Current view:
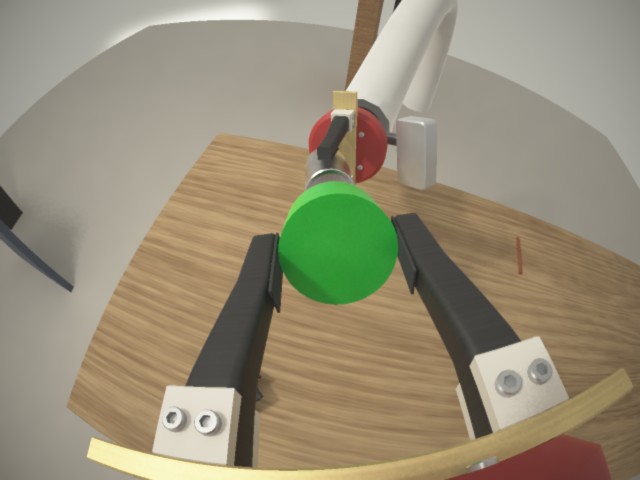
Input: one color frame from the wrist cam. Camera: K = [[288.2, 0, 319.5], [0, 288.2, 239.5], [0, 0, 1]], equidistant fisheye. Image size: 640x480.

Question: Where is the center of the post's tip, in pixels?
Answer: [330, 193]
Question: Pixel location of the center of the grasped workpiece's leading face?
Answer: [334, 229]
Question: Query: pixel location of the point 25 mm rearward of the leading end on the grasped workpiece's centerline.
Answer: [338, 253]
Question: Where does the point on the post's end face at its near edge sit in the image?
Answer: [326, 170]
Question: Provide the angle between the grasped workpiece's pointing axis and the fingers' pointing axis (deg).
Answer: 17.6°
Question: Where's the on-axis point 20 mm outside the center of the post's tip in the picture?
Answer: [332, 204]
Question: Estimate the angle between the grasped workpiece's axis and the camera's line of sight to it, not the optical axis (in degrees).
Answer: 18.2°
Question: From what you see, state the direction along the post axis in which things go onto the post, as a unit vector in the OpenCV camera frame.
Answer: [-0.02, -0.46, 0.89]
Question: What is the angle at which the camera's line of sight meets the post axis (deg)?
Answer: 18.2°
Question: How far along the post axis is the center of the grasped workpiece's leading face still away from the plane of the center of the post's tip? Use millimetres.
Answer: 68.9 mm
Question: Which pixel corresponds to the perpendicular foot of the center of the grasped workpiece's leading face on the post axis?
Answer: [338, 245]
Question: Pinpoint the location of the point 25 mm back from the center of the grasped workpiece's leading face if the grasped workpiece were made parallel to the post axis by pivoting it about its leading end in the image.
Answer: [339, 261]
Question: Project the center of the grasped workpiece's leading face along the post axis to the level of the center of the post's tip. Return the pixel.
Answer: [327, 182]
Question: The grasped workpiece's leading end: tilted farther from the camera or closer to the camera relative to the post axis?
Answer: Farther
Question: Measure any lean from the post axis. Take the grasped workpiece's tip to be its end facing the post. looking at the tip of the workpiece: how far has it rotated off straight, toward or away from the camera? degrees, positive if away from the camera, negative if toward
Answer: +7.1°
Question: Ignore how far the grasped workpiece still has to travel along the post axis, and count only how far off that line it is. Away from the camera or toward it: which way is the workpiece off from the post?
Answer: toward
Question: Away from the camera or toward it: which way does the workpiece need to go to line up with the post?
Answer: away
